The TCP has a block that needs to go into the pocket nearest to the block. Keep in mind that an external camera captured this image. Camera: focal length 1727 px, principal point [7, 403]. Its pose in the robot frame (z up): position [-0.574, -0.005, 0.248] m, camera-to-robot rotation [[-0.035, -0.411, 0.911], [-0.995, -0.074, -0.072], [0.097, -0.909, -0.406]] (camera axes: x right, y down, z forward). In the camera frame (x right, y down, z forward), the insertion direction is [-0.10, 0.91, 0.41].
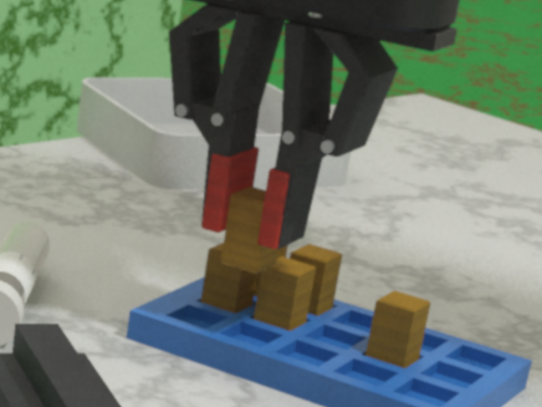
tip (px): [248, 264]
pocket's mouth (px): [251, 334]
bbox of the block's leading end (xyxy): [223, 255, 272, 273]
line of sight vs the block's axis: 72 deg
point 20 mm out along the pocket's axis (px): [259, 285]
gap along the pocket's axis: 2.71 cm
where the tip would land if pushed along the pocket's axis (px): [237, 331]

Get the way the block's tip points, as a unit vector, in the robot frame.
[-0.01, 0.00, -1.00]

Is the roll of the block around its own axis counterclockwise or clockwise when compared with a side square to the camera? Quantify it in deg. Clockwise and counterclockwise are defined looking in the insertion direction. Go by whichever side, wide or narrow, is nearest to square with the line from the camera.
clockwise, 24 deg

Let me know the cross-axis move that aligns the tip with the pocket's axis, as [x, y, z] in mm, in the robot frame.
[-2.3, -5.1, 0.0]

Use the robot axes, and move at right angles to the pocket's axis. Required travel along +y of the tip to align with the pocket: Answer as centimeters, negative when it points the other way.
-0.51
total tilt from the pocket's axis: 0 deg
